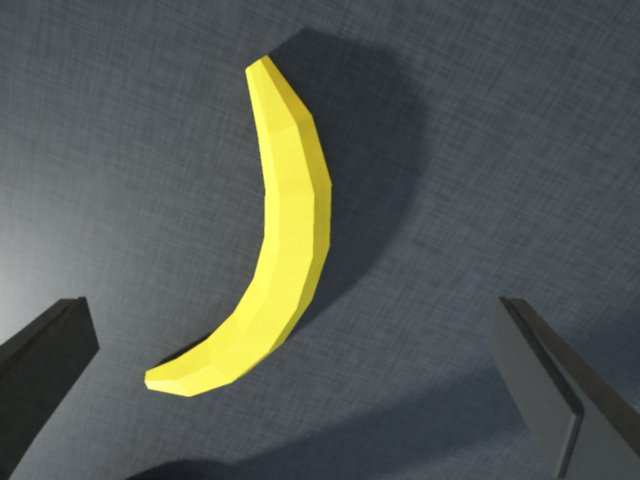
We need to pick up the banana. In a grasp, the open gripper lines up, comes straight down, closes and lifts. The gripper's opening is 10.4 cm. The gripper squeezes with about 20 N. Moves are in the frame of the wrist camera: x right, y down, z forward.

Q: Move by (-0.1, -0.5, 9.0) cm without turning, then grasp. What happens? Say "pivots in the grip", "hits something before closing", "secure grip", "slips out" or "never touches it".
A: secure grip
